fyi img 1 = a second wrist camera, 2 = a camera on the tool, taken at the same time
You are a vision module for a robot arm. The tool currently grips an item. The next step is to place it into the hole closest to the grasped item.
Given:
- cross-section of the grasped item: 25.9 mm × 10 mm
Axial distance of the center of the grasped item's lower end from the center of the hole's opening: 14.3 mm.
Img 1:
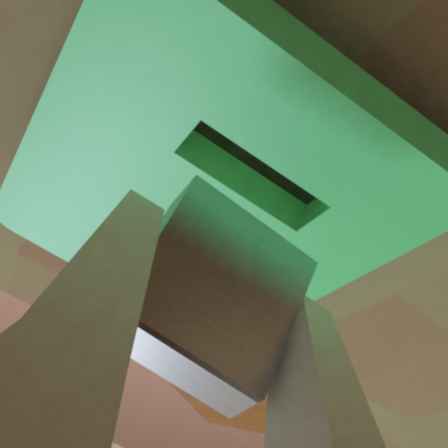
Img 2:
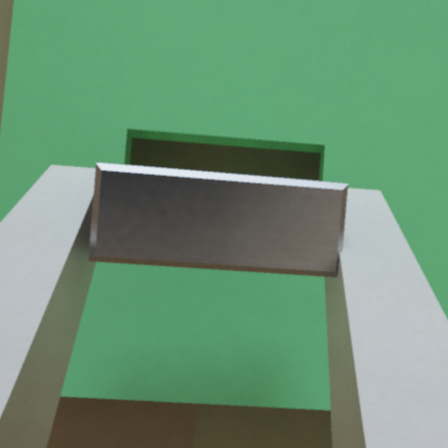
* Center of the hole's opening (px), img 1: (252, 179)
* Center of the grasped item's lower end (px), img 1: (245, 230)
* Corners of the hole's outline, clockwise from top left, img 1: (200, 120), (330, 207), (296, 231), (173, 152)
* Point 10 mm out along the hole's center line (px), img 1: (233, 220)
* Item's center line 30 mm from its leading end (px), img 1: (177, 367)
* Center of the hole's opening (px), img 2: (223, 181)
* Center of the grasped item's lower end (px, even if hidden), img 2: (209, 209)
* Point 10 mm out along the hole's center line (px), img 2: (223, 170)
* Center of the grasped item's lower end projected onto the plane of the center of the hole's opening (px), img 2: (211, 220)
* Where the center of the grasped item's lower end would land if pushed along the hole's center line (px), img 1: (272, 170)

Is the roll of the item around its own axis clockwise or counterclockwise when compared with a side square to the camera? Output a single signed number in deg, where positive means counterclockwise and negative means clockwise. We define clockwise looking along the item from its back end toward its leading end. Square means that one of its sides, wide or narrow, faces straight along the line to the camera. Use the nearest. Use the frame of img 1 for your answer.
-14

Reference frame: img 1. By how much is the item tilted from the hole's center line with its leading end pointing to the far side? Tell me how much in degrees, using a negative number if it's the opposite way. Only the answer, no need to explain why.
+10

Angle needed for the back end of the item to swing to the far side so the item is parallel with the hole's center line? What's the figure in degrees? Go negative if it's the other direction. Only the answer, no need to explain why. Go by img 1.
+10

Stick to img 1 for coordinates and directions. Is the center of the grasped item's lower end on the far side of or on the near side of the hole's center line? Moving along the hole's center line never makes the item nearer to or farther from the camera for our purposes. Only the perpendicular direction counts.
Near side

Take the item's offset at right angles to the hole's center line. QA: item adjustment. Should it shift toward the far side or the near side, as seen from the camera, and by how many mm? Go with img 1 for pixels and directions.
Far side, 5.5 mm
